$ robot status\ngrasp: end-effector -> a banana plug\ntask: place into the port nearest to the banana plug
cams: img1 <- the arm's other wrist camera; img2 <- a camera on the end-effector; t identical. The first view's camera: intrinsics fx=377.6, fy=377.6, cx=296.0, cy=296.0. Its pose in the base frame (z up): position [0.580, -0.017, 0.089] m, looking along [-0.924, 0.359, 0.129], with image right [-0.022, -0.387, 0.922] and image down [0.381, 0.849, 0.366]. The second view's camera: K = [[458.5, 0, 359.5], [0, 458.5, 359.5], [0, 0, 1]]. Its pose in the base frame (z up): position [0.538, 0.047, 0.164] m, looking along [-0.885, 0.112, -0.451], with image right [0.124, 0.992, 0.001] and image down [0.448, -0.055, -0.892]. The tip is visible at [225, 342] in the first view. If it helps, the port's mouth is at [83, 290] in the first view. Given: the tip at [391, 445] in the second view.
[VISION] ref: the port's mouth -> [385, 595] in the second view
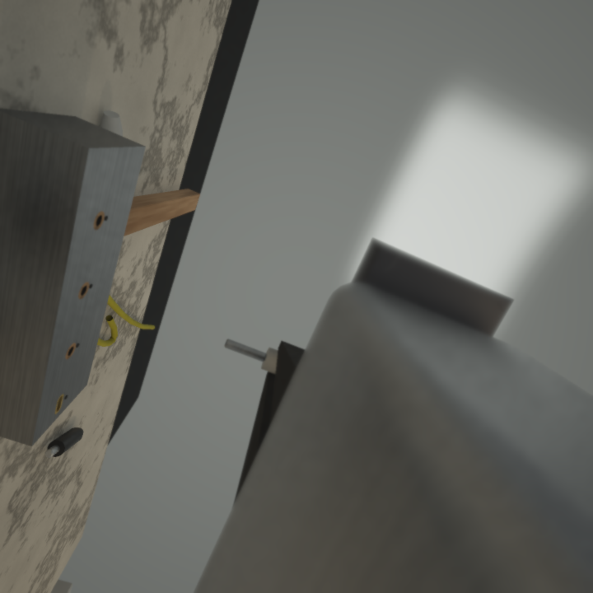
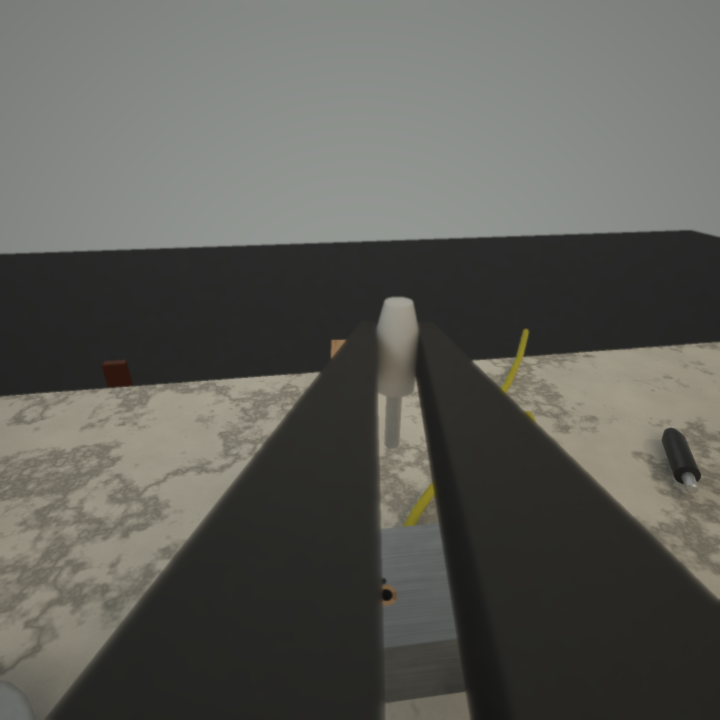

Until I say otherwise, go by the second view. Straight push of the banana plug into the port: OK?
Yes. It's lined up and straight, so slide it straight in.
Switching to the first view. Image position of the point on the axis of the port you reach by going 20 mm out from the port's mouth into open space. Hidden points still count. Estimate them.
[132, 308]
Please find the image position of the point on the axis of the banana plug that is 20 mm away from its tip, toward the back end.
[269, 359]
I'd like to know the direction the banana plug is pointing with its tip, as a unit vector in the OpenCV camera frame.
[-0.92, -0.37, -0.12]
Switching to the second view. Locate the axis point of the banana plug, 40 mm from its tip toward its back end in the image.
[398, 302]
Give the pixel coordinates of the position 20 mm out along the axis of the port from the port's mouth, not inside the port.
[387, 551]
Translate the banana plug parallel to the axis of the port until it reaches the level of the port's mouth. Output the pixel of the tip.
[385, 594]
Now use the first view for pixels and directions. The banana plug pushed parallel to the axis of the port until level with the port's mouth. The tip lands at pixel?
[84, 290]
